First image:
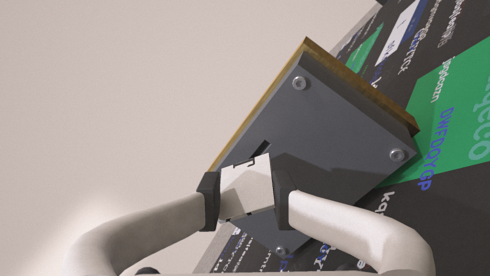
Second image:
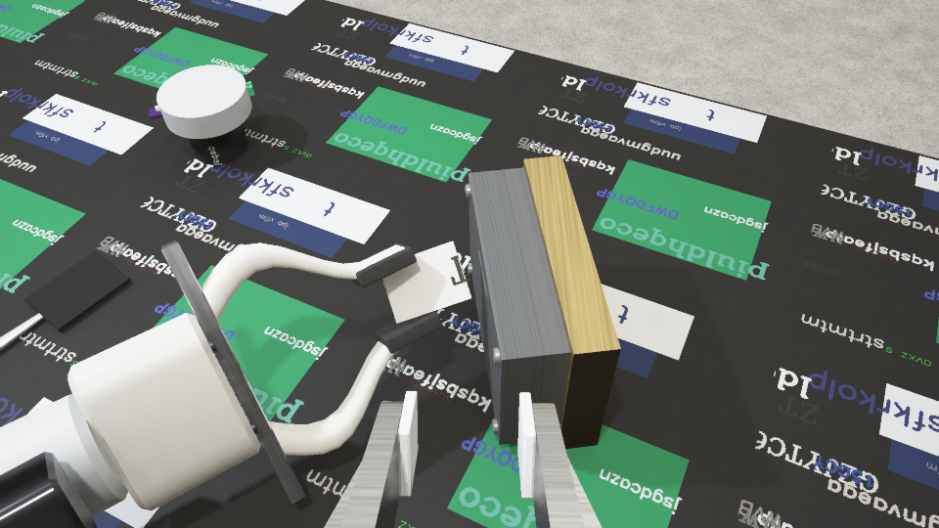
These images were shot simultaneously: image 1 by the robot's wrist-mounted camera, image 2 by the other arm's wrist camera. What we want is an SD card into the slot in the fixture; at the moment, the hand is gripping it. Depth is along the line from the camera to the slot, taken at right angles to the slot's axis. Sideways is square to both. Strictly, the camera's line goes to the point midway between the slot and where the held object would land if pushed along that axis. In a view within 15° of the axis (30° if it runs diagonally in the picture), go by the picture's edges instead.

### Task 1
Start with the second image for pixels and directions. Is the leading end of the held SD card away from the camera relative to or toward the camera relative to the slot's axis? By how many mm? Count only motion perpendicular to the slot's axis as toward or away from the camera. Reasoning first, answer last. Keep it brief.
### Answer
The second image: leading end at (462, 269), slot at (482, 270)
The first image: leading end at (245, 162), slot at (253, 158)
Let g be the gap along the axis, d the offset away from the second image's camera, and s the offset downward in the second image
s ≈ -1.1 mm
In the second image it looks 7.7 mm out along the axis: 1.0 g + 0.08 d = 7.7
In the first image it looks 3.0 mm out along the axis: 0.57 g + 0.65 d - 0.49 s = 3.0
Solving: g = 8.0 mm, d = -3.2 mm
So: Toward, 3.2 mm
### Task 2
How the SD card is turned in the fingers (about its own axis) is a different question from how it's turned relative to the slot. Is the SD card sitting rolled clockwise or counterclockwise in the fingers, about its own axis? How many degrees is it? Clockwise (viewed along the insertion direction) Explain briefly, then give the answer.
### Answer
Across its leading end, its midline runs from (453, 241) to (472, 298)
Square in the fingers, that would run from (452, 242) to (472, 296)
So it's rolled about 22° counterclockwise
So: Counterclockwise, 22°
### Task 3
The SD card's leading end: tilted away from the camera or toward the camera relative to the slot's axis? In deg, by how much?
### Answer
Toward, 11°
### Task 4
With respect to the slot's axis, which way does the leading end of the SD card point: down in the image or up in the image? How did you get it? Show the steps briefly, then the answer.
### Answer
Leading end at (462, 269)
30 mm back along its center line: (392, 293)
If it were straight, that would be at (387, 277)
The difference has a component of 16.9 px down in the image
At about 2.51 px/mm, that's 16.9 / 2.51 = 6.7 mm
Its tail end leans asin(6.7 / 30) = 13° that way, so its leading end points up in the image
So: Up
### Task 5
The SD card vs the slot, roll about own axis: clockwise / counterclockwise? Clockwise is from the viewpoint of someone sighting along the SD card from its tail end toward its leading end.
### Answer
Clockwise
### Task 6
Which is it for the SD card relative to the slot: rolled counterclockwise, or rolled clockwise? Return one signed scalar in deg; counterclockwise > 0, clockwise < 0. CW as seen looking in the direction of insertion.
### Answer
-35
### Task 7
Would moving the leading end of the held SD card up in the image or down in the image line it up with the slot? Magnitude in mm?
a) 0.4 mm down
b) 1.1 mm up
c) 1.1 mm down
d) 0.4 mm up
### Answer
c
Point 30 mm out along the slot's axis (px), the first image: (236, 196)
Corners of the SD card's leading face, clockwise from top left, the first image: (221, 168), (268, 152), (270, 155), (223, 171)
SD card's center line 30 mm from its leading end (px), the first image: (246, 210)
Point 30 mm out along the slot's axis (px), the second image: (407, 278)
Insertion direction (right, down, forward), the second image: [0.99, -0.10, 0.07]
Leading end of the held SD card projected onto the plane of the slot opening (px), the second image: (482, 267)
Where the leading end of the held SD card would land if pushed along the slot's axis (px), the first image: (249, 153)
